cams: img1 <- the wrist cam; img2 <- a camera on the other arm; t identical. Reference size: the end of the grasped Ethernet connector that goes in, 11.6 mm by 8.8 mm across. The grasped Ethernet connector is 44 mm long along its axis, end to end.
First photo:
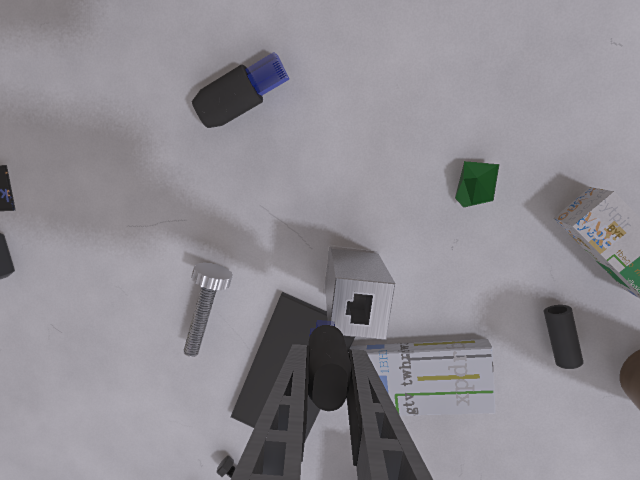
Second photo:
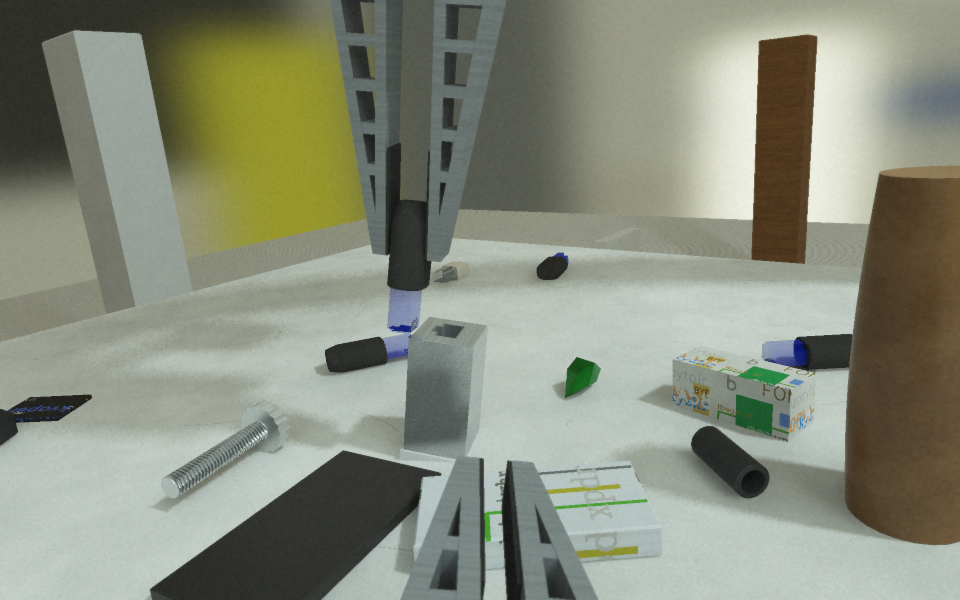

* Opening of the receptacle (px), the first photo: [361, 309]
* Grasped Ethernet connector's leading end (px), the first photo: [324, 335]
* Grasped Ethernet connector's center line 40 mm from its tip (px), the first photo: [329, 381]
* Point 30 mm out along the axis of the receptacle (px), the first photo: [372, 346]
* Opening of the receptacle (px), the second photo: [450, 331]
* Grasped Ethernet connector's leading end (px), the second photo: [404, 329]
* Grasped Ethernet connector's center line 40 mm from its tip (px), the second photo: [414, 212]
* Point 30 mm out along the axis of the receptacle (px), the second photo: [455, 248]
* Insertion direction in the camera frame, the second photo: [-0.08, 0.95, 0.30]
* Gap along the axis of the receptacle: 2.4 mm
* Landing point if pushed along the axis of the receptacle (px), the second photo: [404, 335]
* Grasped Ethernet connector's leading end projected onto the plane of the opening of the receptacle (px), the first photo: [323, 332]
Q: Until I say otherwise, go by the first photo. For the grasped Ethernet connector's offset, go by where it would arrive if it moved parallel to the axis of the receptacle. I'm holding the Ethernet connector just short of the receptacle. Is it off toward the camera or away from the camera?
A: It's off away from the camera.
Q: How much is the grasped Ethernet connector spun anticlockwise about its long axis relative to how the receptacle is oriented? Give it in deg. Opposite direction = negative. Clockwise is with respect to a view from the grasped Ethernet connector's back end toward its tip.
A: 1
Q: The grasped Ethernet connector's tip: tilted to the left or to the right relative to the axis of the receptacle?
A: Left
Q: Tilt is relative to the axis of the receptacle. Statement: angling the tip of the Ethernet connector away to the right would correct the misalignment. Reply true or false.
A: true
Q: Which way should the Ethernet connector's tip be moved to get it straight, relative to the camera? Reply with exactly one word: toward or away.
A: toward
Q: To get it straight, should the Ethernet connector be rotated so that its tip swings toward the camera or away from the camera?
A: Toward the camera
